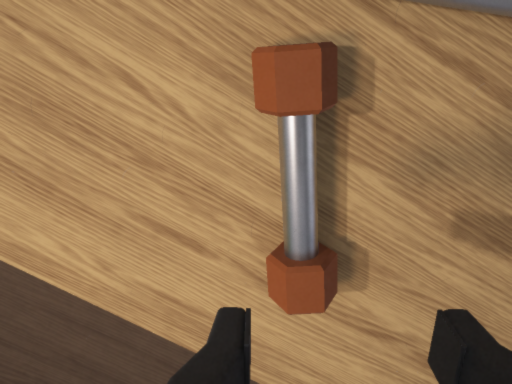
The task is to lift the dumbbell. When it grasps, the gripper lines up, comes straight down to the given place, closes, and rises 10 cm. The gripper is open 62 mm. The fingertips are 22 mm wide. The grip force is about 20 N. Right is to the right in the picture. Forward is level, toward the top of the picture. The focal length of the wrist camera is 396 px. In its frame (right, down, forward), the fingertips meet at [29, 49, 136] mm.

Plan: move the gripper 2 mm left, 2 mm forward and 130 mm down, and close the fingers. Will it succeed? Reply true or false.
false
